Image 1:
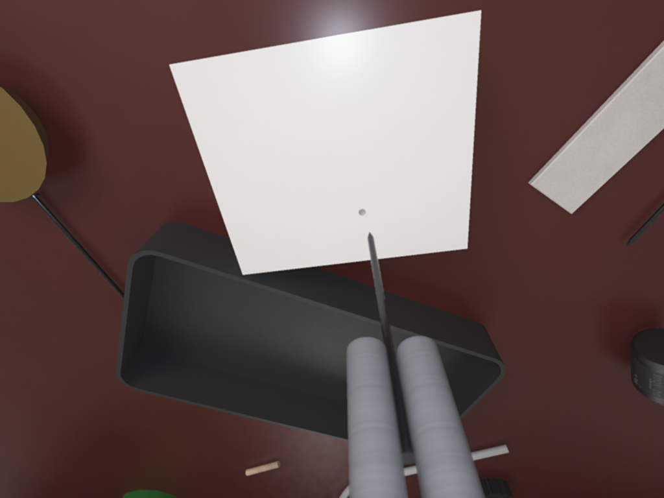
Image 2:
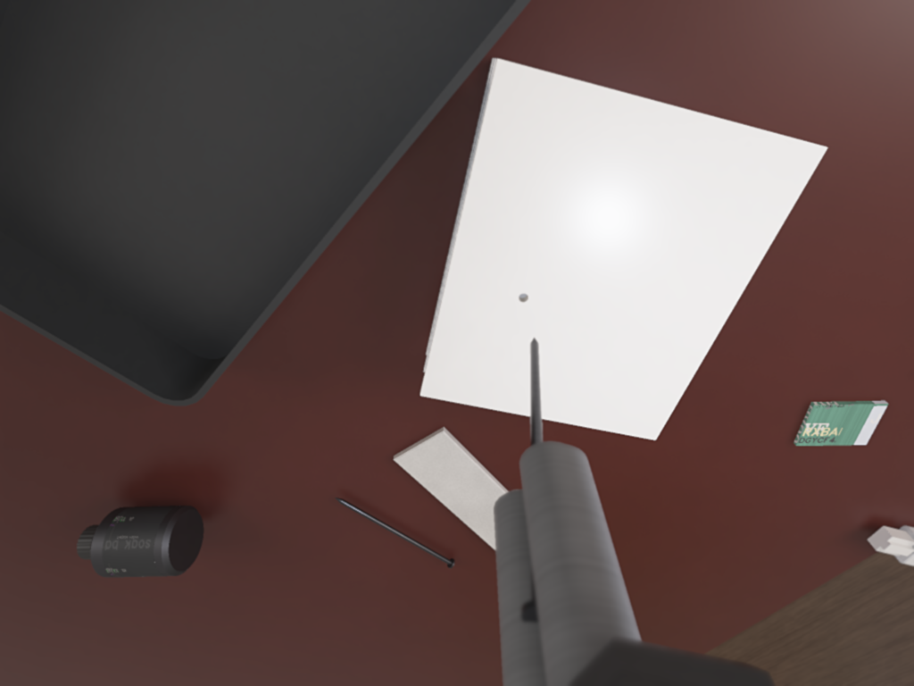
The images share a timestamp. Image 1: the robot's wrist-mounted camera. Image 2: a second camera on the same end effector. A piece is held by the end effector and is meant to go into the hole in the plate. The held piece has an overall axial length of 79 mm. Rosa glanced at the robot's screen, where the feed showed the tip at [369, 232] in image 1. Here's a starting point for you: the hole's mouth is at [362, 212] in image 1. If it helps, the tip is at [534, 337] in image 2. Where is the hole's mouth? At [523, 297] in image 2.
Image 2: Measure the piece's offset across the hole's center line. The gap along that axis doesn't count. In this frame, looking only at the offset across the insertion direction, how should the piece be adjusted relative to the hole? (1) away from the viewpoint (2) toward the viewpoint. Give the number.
2
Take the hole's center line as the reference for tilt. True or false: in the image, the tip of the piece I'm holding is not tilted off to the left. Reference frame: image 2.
True
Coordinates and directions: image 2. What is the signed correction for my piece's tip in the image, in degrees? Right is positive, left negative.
-6°
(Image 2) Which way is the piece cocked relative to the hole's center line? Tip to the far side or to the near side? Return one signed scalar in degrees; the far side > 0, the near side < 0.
2
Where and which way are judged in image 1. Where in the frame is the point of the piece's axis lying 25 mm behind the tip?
[377, 275]
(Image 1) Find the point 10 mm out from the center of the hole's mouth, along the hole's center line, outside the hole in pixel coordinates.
[363, 222]
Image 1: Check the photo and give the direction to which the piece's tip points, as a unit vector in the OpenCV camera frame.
[-0.02, -0.60, 0.80]
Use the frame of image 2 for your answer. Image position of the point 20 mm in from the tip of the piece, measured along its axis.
[535, 377]
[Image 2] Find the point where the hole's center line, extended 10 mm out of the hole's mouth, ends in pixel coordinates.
[526, 312]
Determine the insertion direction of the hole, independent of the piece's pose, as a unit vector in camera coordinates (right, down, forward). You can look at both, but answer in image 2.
[0.01, -0.52, 0.86]
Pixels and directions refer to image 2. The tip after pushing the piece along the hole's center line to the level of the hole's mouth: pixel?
[526, 303]
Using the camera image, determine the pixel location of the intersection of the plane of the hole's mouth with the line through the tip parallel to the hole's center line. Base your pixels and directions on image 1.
[365, 208]
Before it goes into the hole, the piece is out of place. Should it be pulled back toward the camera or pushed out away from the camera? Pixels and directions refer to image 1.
Pushed out
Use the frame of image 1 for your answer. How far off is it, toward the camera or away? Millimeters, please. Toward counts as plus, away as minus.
+1.5 mm
